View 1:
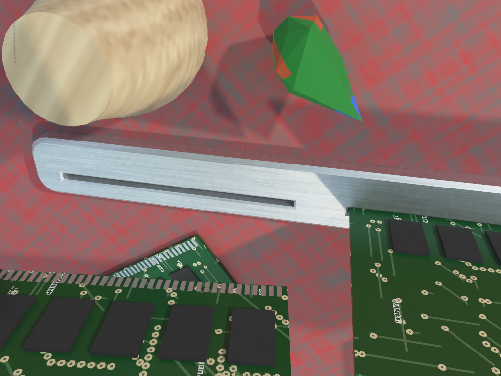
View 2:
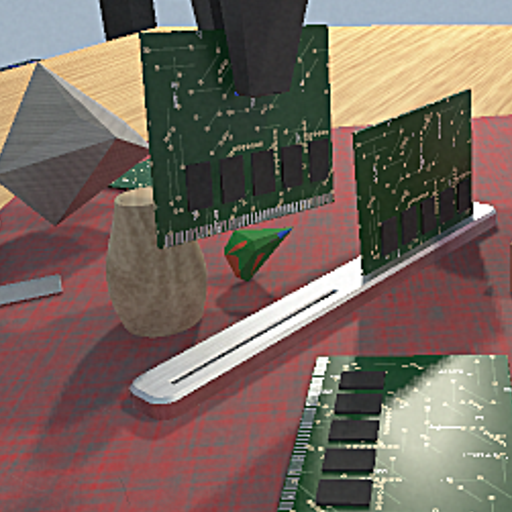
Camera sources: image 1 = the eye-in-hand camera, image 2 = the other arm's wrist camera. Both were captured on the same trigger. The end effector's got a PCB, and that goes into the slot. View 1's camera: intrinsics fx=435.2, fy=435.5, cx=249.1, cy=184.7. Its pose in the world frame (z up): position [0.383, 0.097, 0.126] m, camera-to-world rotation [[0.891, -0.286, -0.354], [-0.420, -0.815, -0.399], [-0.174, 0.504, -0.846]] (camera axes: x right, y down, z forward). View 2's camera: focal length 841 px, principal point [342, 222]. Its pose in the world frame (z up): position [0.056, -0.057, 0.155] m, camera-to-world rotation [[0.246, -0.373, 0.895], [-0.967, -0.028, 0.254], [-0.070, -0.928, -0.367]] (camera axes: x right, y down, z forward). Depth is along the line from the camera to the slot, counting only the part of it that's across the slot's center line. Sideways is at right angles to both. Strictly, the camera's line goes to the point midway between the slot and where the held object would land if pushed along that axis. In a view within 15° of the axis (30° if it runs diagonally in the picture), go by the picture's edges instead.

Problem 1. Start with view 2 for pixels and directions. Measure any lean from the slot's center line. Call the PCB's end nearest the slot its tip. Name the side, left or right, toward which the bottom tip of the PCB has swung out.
left

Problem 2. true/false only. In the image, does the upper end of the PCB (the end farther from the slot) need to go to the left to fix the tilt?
true

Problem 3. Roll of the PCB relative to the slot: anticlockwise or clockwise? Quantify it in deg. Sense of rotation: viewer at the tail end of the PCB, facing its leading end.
0°

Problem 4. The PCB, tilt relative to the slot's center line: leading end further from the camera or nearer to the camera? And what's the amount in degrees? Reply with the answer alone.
7° nearer

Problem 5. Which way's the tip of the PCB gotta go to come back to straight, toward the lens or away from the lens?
Away
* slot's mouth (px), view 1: [173, 190]
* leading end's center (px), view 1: [129, 278]
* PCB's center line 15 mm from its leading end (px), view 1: [109, 322]
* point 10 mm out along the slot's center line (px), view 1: [163, 206]
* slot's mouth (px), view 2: [260, 332]
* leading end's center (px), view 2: [254, 223]
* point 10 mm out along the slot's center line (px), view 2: [257, 307]
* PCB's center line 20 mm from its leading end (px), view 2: [251, 166]
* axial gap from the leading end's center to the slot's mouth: 42 mm
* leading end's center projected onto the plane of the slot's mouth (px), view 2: [267, 330]
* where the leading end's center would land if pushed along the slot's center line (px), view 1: [180, 193]

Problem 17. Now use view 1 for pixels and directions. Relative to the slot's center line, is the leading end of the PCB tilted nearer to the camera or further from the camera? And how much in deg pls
6° further
